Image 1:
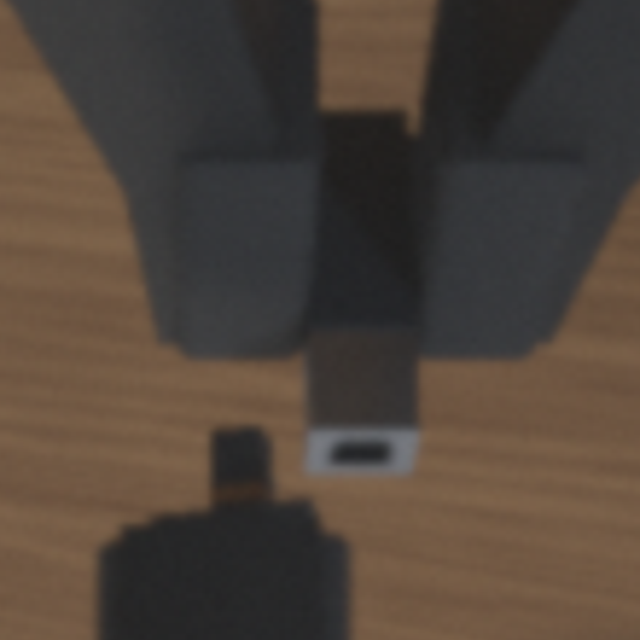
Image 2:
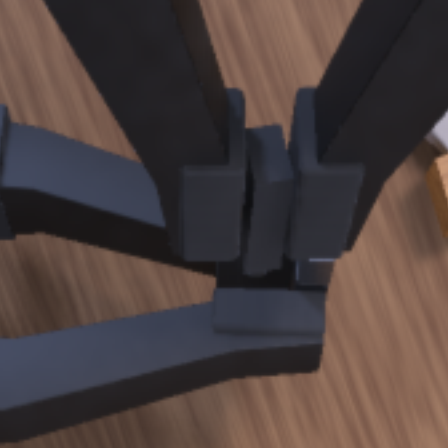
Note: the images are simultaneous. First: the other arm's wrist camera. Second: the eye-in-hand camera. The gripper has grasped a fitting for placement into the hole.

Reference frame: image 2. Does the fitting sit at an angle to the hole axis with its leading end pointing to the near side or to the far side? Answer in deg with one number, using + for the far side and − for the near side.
0
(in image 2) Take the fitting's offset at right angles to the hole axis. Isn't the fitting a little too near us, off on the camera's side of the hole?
Yes
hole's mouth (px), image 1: (361, 452)
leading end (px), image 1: (238, 437)
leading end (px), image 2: (254, 266)
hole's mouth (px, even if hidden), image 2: (318, 242)
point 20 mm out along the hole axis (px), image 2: (336, 162)
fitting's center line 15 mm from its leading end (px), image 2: (261, 207)
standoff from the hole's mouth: 5 mm
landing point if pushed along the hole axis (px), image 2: (252, 283)
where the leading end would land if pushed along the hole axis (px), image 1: (238, 363)
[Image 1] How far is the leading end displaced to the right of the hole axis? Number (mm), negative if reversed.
-8
